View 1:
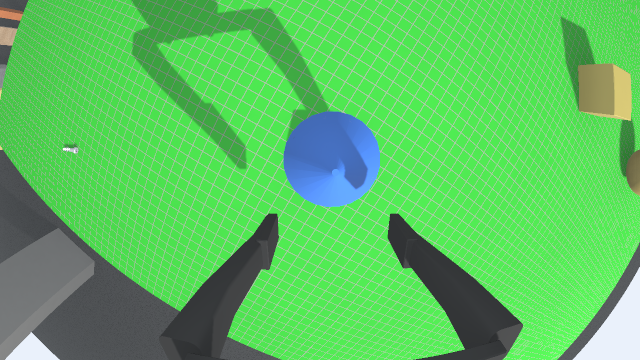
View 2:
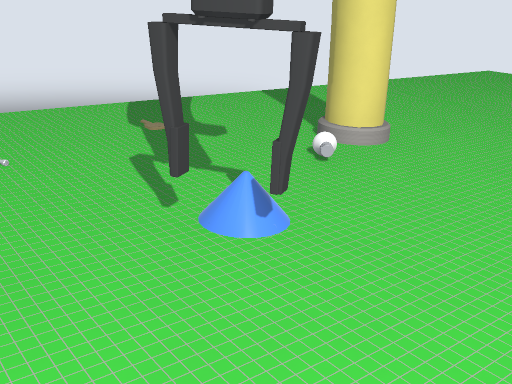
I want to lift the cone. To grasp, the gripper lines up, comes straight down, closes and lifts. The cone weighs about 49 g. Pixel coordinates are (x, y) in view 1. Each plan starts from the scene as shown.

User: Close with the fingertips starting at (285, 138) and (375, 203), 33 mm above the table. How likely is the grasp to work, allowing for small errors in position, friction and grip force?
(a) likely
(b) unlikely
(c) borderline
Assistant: b

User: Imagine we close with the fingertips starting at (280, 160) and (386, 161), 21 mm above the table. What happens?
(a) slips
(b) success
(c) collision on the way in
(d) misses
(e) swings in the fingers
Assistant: a
